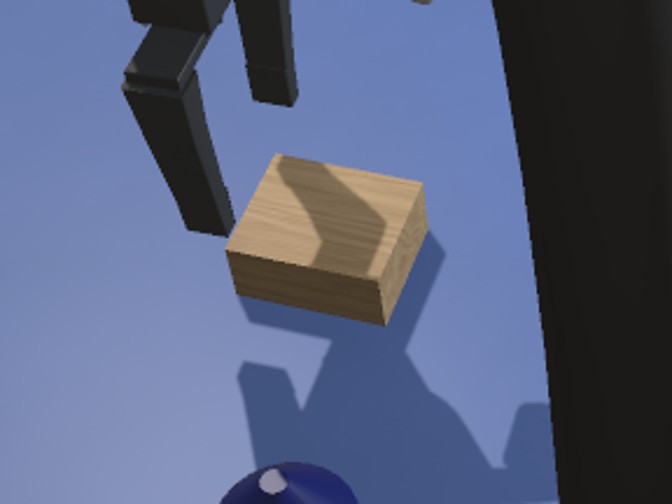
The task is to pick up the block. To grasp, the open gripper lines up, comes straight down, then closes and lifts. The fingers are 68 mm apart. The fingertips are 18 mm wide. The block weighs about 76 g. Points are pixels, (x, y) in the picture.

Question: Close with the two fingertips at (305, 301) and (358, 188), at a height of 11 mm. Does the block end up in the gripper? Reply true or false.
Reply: true
